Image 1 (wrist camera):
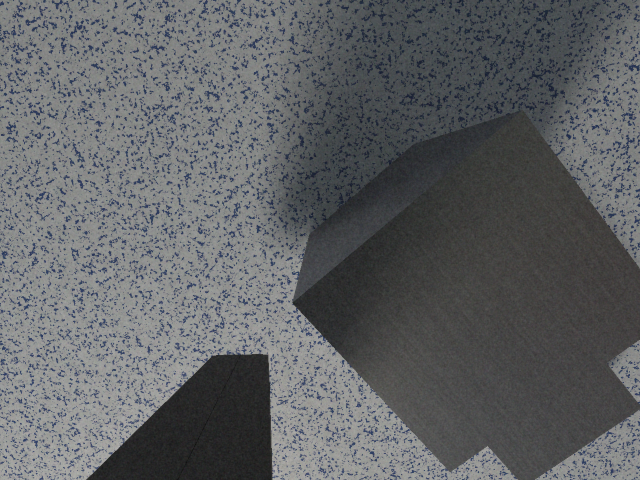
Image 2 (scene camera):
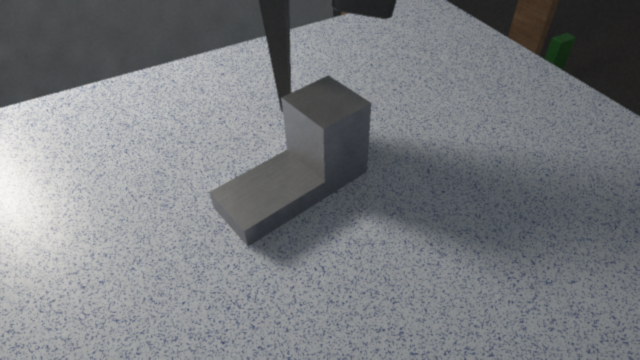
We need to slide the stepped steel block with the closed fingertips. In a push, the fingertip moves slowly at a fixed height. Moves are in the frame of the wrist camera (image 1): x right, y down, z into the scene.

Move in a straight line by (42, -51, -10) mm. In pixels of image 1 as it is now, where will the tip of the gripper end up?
(388, 189)

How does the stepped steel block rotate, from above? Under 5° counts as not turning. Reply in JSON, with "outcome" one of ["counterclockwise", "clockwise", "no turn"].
{"outcome": "clockwise"}
